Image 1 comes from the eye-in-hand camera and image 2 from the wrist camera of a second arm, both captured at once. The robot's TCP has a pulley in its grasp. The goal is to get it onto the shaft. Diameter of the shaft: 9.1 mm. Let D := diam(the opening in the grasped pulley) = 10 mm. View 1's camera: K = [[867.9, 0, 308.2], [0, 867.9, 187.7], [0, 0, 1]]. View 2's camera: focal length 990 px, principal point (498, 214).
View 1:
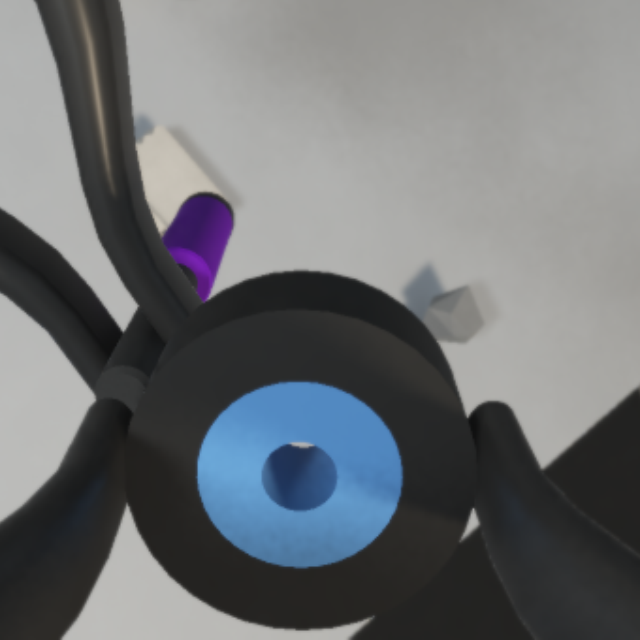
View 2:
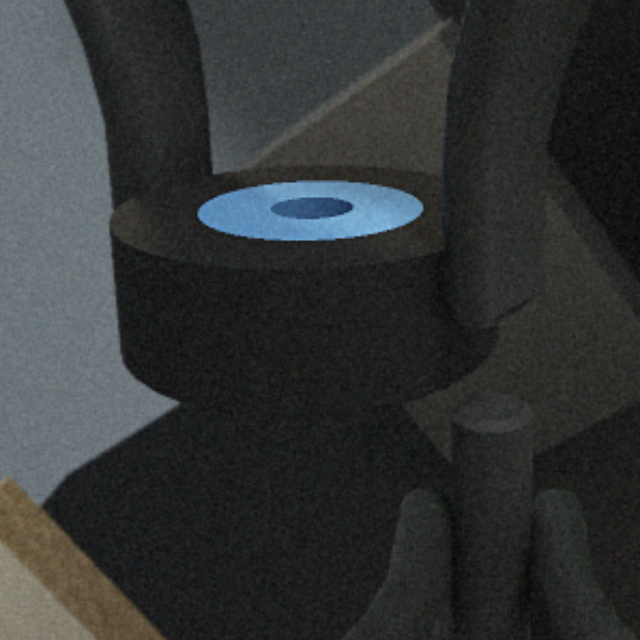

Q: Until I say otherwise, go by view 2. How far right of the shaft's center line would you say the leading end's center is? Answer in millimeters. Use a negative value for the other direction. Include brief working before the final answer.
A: Leading end at (316, 335), shaft at (492, 406)
Gap along the axis ≈ 1.9 mm
Pushed straight on, it lands at (317, 349)
Its miss has a component of 173.3 px left
Scale that way ≈ 8.45 px/mm
Offset = 173.3 / 8.45 = 20.5 mm
Answer: -20.5
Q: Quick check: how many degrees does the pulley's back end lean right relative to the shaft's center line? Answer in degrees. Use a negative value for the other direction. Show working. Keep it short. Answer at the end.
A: Leading end at (316, 335)
10 mm back along its center line: (314, 259)
If it were straight, that would be at (313, 259)
The difference has a component of 0.9 px right
At about 8.2 px/mm, that's 0.9 / 8.2 = 0.1 mm
Its back end leans asin(0.1 / 10) = 1° that way, so its leading end points left
Answer: 1
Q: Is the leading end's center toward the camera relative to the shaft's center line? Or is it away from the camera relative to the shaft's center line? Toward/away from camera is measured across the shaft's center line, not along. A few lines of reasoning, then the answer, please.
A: View 2: leading end at (316, 335), shaft at (492, 406)
View 1: leading end at (303, 416), shaft at (123, 396)
Let g be the gap along the axis, d the offset away from view 2's camera, and s the offset to the right in view 2
s ≈ -20.5 mm
In view 2 it looks 8.6 mm out along the axis: 0.9 g + 0.43 d + 0.04 s = 8.6
In view 1 it looks 25.5 mm across the axis (right is positive): 0.89 d - 0.47 s = 25.5
Solving: g = 1.9 mm, d = 17.8 mm
Answer: Away
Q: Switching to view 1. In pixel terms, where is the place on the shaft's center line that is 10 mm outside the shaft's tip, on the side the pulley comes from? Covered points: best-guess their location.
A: (107, 428)
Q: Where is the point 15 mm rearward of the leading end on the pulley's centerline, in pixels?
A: (299, 470)
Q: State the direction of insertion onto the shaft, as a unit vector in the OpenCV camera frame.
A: [0.01, -0.22, 0.97]
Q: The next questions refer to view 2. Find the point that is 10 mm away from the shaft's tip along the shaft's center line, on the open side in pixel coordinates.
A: (492, 321)
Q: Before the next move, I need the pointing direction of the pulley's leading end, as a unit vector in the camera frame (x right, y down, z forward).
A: [-0.02, 0.96, 0.27]
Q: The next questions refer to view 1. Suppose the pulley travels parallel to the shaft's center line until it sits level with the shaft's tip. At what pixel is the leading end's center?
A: (303, 410)
